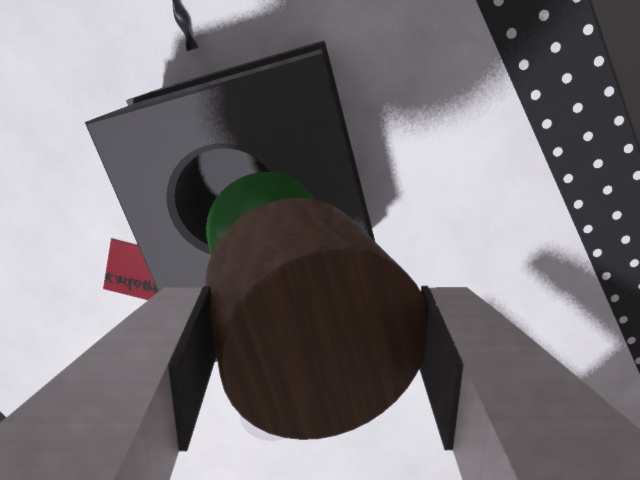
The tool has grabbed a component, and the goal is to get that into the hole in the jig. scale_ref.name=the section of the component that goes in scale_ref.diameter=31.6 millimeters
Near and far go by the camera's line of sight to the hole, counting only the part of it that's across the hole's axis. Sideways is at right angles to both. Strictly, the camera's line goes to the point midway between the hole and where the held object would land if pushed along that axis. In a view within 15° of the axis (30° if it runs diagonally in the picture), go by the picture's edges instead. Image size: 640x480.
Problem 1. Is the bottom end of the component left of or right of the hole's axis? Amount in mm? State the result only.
right, 12 mm
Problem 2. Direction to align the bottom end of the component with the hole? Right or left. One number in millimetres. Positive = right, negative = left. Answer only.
-12
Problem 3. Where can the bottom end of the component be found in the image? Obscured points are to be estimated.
[263, 225]
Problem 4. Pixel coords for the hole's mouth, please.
[226, 202]
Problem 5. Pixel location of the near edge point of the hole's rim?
[245, 154]
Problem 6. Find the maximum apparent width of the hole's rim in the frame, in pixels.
108 px
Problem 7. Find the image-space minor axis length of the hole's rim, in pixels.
100 px
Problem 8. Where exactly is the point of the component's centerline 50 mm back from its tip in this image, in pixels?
[308, 311]
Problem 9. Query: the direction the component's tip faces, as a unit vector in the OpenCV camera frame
[-0.27, -0.35, 0.90]
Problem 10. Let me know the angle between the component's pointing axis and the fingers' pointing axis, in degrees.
15°
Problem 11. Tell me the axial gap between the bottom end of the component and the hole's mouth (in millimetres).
17 mm
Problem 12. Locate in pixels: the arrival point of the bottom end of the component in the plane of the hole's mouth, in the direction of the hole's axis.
[268, 206]
